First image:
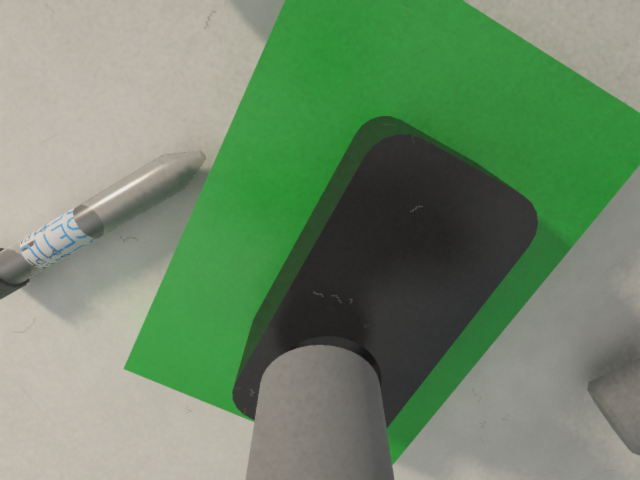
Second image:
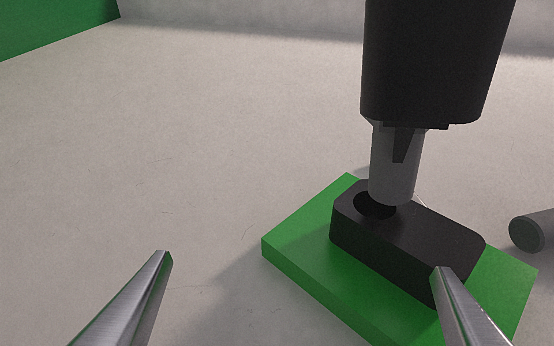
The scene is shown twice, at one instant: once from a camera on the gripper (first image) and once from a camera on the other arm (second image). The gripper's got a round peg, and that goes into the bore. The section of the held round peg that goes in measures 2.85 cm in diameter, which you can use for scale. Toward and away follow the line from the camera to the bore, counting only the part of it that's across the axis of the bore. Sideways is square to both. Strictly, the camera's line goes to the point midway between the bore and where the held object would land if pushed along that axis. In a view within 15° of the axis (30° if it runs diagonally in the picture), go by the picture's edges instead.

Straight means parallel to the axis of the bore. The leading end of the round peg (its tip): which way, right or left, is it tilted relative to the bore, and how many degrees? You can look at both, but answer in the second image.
Right, 6°
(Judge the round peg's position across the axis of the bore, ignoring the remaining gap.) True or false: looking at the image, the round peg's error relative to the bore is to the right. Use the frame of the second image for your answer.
True
